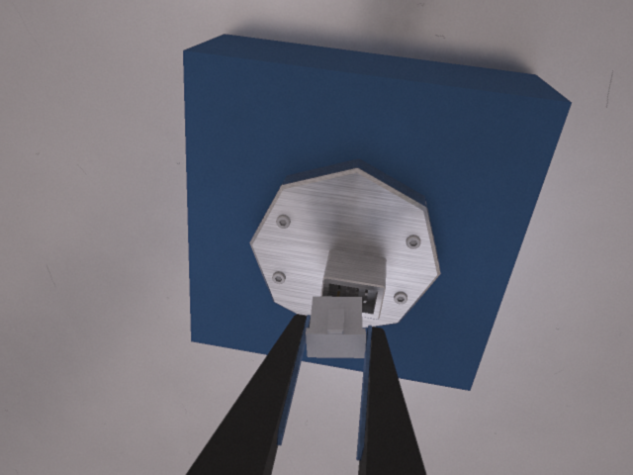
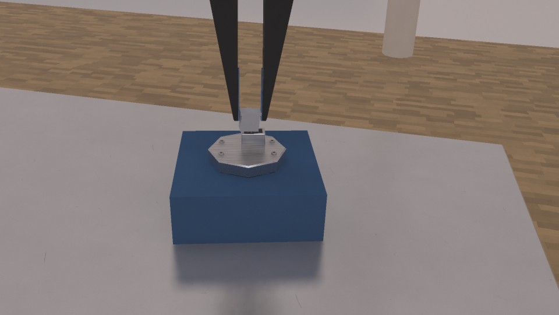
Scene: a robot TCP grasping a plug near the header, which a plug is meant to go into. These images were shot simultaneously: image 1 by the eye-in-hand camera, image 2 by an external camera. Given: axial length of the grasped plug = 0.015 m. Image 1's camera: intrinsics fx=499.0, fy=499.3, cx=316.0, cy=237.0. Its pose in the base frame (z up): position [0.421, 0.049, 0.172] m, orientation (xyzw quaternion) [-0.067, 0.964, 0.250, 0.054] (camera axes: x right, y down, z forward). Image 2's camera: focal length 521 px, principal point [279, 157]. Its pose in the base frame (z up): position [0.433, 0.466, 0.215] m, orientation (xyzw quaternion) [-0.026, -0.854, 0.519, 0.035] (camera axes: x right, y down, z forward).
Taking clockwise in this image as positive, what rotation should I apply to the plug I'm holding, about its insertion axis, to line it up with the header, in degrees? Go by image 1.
+8°
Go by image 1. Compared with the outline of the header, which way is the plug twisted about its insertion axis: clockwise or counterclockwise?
It's twisted counterclockwise.
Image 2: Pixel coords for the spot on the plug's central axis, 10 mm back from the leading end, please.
[249, 116]
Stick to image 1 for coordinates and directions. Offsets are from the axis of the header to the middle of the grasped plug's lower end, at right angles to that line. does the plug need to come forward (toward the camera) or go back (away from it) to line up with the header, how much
forward, 2 mm
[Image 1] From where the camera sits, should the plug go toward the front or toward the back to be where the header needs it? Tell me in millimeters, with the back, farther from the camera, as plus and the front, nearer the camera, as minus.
-2 mm
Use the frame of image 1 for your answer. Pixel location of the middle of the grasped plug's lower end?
[337, 306]
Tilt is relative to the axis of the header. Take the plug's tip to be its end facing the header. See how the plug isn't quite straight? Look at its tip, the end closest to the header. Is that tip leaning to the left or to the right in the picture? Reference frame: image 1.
Left
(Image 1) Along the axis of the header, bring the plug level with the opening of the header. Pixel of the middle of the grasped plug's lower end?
[338, 302]
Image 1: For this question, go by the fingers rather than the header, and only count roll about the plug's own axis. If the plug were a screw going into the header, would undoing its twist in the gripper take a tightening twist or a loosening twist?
It would take a tightening twist of 8 degrees.
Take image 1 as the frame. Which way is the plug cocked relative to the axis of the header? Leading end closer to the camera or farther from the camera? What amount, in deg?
4 deg closer
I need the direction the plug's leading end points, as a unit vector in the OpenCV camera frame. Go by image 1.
[0.06, -0.55, 0.83]
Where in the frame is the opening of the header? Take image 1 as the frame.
[351, 299]
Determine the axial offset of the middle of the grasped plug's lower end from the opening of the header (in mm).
2
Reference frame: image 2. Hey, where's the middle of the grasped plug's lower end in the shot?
[248, 129]
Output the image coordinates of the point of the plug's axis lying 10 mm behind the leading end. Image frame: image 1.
[336, 332]
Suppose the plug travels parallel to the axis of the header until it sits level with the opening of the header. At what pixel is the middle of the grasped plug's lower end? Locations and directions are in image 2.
[248, 131]
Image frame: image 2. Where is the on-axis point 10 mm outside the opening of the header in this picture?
[253, 117]
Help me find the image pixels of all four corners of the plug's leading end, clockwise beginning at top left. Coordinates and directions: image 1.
[312, 295], [361, 296], [361, 317], [314, 316]
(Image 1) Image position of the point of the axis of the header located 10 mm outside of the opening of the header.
[348, 322]
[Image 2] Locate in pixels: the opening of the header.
[253, 130]
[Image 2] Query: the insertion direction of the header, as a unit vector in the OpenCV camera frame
[-0.03, 0.89, 0.46]
